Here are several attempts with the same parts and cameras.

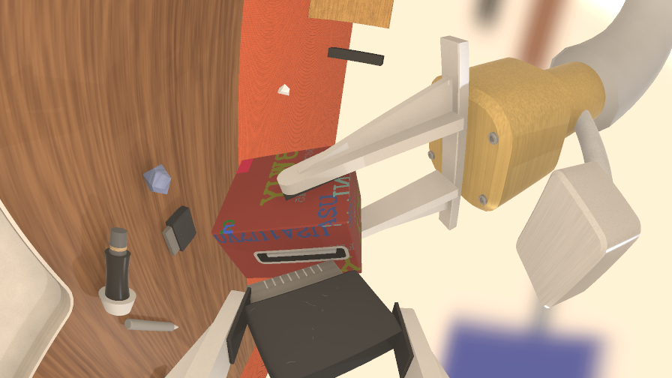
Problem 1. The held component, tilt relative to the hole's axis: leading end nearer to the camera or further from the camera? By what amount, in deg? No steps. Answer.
17° further
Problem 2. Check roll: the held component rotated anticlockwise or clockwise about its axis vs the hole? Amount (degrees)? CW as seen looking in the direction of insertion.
18° clockwise
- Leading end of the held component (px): [291, 277]

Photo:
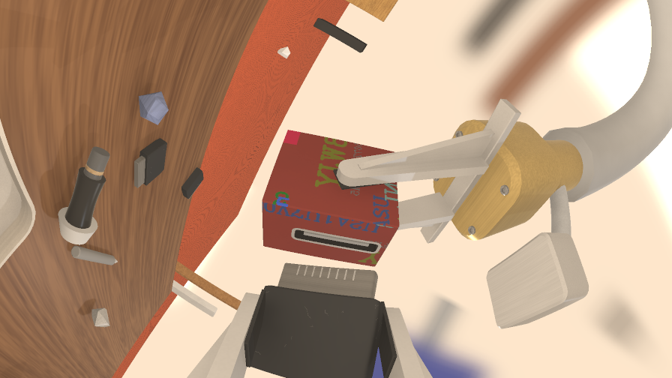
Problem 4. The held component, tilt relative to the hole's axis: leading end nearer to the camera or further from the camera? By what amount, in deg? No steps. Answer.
7° nearer
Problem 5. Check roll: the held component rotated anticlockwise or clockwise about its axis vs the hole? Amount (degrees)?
27° anticlockwise
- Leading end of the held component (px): [329, 269]

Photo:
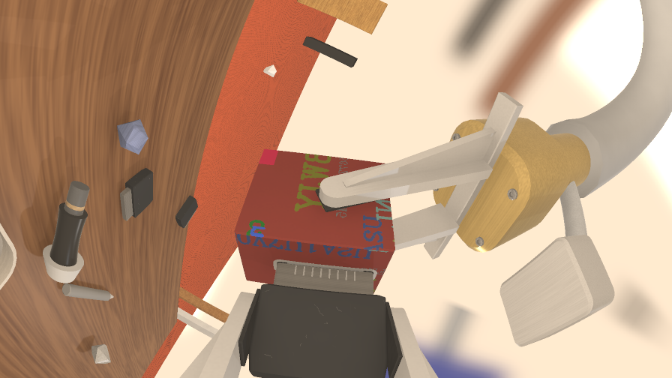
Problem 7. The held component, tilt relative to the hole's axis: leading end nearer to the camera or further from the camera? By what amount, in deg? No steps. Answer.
0°
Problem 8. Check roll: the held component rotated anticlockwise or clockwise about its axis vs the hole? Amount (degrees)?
0°
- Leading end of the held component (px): [324, 271]

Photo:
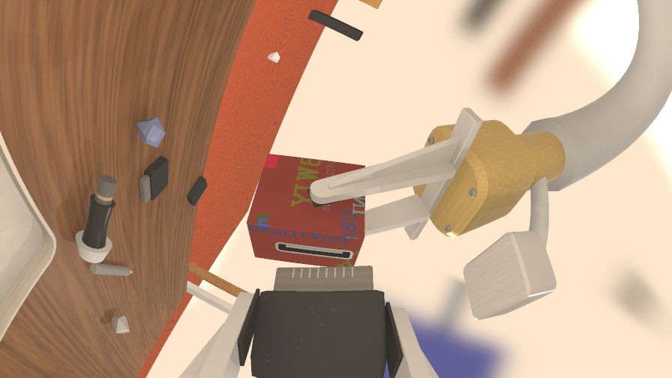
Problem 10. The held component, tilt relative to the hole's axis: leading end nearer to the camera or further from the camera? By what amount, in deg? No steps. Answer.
1° further
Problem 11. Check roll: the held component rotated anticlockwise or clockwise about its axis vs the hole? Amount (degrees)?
14° anticlockwise
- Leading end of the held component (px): [324, 270]

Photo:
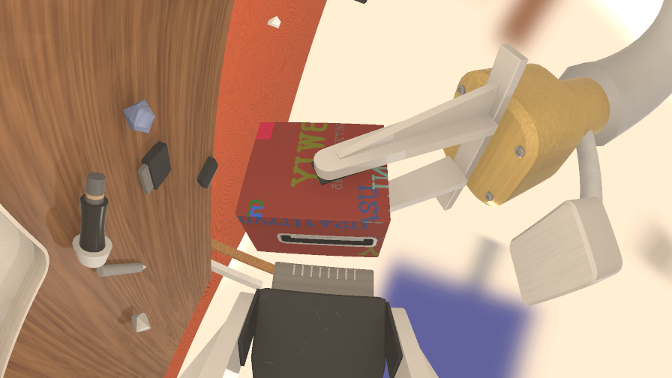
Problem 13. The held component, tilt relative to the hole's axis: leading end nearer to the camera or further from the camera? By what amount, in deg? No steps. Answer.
0°
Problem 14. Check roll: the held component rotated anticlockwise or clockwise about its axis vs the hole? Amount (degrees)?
6° clockwise
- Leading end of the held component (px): [324, 268]

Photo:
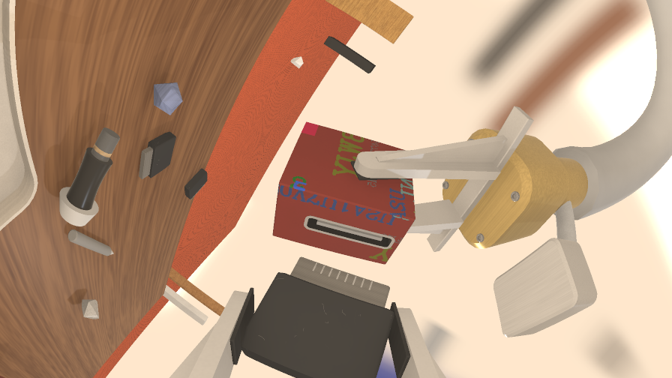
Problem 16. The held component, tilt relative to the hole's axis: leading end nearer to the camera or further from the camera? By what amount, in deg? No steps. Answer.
2° further
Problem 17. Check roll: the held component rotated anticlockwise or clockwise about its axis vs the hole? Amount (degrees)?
9° anticlockwise
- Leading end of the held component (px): [343, 275]

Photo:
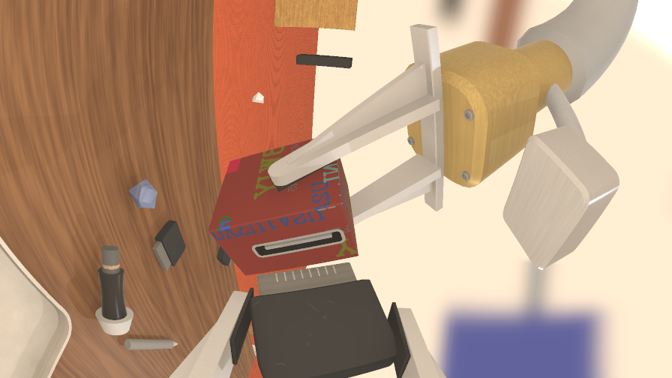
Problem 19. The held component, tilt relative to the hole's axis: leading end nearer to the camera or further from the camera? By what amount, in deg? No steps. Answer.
4° further
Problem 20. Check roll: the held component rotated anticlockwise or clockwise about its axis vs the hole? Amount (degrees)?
20° clockwise
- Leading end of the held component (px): [304, 273]

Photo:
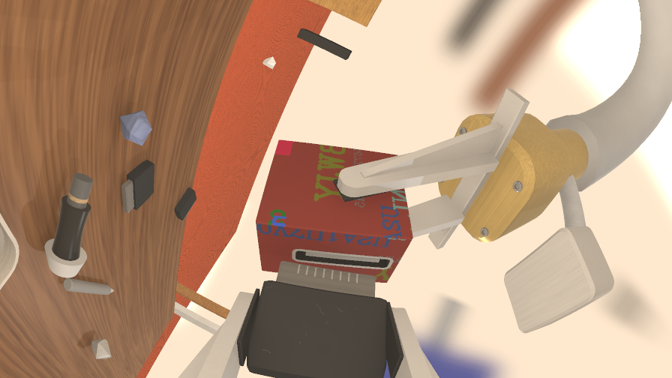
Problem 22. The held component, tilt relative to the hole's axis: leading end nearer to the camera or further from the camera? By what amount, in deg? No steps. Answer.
4° further
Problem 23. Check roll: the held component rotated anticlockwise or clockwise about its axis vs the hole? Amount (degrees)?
1° clockwise
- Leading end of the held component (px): [327, 272]
